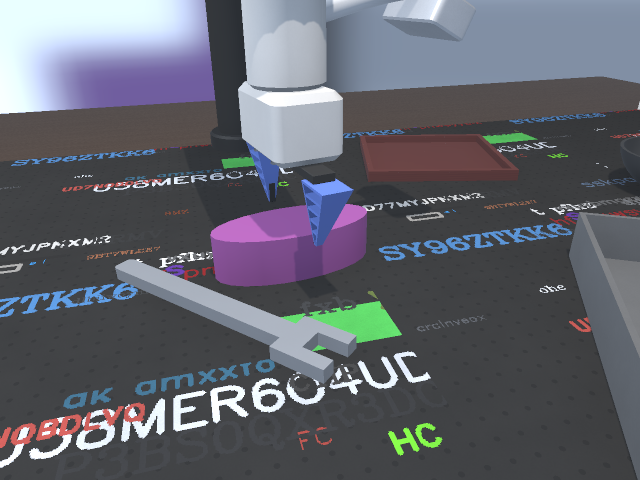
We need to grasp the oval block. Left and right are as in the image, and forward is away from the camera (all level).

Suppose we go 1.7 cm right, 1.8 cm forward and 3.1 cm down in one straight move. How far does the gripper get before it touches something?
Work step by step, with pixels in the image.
Path of the gripper's tip: (293, 220) to (316, 246)
Height above the table: 3.6 cm to 0.5 cm
Nothing is in the way.
Answer: All the way
